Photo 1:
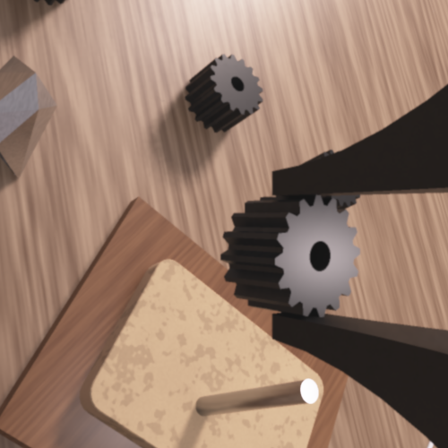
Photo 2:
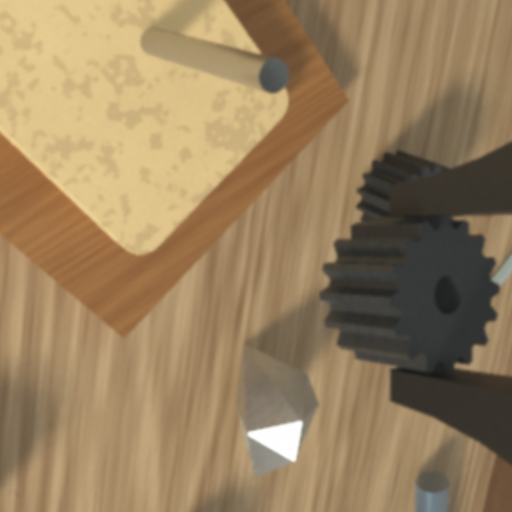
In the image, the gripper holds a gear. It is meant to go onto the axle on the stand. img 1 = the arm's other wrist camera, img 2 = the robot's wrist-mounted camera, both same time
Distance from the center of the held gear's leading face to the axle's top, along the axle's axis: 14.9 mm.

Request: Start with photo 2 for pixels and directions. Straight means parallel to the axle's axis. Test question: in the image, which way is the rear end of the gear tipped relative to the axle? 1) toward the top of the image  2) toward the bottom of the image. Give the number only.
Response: 1
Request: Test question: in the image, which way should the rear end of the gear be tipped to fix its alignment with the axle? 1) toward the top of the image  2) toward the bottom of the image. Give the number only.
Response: 2
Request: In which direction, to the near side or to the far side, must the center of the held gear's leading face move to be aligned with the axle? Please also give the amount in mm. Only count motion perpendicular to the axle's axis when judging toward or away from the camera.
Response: 27.9 mm to the near side
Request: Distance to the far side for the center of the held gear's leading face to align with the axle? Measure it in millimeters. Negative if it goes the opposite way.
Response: -27.9
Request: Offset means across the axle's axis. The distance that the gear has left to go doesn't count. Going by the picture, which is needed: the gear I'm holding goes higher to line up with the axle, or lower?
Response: higher
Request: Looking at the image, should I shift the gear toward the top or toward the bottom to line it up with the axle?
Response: Shift it toward the top of the image.
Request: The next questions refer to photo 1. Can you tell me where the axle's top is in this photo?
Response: (309, 391)
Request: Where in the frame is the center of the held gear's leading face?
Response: (264, 252)
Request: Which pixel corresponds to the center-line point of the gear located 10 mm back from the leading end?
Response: (294, 254)
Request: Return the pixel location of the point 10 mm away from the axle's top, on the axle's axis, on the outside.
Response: (337, 387)
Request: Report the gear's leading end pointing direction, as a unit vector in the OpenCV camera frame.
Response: [-0.64, 0.00, 0.77]
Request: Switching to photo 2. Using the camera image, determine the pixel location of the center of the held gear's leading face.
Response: (376, 289)
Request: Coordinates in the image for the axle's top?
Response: (273, 76)
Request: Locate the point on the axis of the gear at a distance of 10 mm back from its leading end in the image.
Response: (414, 292)
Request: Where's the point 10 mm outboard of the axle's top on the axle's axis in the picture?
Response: (307, 85)
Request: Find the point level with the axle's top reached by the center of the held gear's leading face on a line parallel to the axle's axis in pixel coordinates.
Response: (328, 263)
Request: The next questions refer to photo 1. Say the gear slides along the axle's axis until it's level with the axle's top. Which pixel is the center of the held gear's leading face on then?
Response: (226, 267)
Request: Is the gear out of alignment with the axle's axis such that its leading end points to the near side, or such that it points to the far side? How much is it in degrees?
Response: 2° to the far side
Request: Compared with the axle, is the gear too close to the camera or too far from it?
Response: Too close
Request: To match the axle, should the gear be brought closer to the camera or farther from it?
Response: Farther
